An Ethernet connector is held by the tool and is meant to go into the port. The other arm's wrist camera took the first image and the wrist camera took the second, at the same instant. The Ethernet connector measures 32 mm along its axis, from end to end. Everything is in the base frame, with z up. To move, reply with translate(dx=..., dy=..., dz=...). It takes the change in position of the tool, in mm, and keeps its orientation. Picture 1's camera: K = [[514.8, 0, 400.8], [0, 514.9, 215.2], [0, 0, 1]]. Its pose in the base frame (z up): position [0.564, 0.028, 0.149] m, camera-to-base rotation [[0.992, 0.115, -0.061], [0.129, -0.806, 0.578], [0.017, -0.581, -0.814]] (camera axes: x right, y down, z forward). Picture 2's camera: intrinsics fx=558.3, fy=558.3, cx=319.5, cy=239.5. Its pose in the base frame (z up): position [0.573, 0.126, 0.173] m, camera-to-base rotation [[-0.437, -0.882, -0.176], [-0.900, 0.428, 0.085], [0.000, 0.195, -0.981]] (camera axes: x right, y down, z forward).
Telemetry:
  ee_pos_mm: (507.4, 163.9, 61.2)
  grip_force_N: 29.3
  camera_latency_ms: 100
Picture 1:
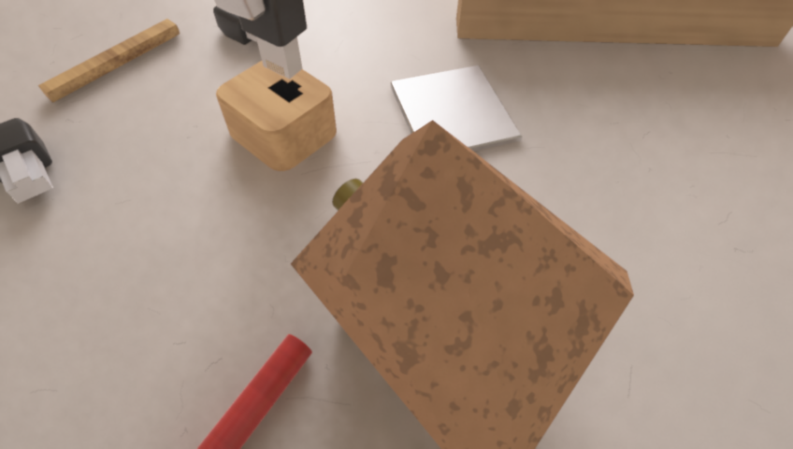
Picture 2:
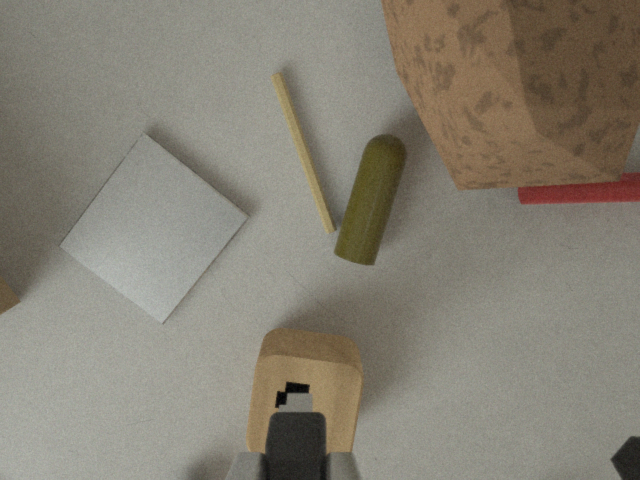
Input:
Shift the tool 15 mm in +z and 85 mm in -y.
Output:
translate(dx=0.0, dy=-85.0, dz=15.0)
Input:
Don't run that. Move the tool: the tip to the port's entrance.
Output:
translate(dx=-2.2, dy=3.2, dz=-12.8)
